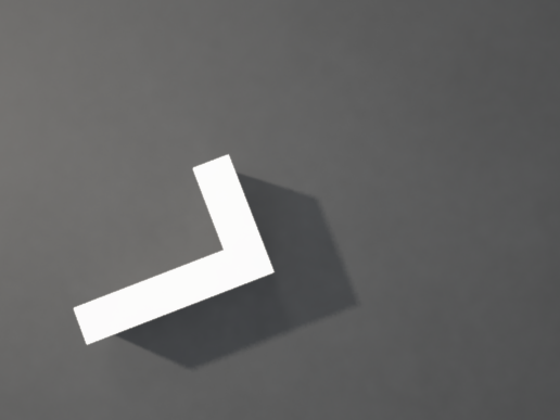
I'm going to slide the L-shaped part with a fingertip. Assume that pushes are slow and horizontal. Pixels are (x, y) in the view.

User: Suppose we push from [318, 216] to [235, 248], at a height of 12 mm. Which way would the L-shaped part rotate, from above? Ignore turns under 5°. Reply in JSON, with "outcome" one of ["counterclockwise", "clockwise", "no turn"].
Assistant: {"outcome": "no turn"}
